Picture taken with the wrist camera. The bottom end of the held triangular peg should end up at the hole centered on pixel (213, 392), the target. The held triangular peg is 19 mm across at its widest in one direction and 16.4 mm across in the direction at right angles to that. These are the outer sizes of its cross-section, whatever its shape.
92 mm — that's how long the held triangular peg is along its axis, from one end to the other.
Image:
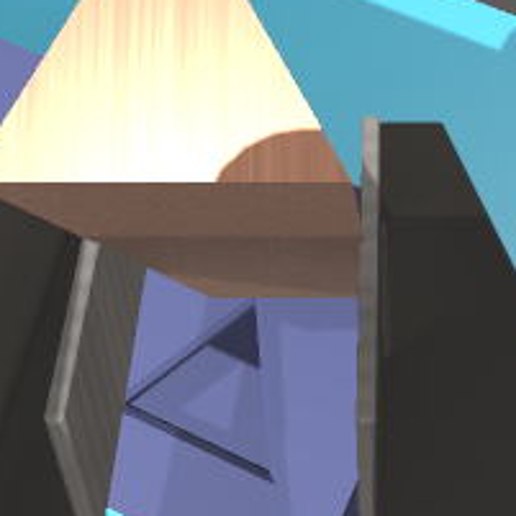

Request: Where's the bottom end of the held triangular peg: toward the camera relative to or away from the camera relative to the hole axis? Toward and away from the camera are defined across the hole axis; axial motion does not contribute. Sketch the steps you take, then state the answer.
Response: Leading end at (293, 249), hole at (213, 392)
Gap along the axis ≈ 1.9 mm
Pushed straight in, it lands at (296, 251)
Its miss has a component of 34.9 px toward the camera
Scale that way ≈ 8.33 px/mm
Offset = 34.9 / 8.33 = 4.2 mm
Answer: Toward

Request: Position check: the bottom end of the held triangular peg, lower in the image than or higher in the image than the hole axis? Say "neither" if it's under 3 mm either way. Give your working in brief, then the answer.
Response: Leading end at (293, 249), hole at (213, 392)
Gap along the axis ≈ 1.9 mm
Pushed straight in, it lands at (296, 251)
Its miss has a component of 159.7 px up in the image
Scale that way ≈ 8.72 px/mm
Offset = 159.7 / 8.72 = 18.3 mm
Answer: Higher

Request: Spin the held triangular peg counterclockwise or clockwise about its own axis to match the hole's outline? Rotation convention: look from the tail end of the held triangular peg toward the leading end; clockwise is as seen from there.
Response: Clockwise

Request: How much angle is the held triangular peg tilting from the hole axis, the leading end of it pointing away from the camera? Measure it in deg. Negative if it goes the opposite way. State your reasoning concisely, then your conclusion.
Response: If it were straight, the held triangular peg would be seen about 16° from end-on
It's seen about 7° from end-on
Its tail end leans 16 - 7 = 9° toward the camera, so its leading end points away from the camera
Answer: 9
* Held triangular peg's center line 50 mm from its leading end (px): (248, 189)
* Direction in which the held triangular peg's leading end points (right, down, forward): [0.00, 0.16, 0.99]
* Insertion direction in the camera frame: [0.16, 0.20, 0.97]
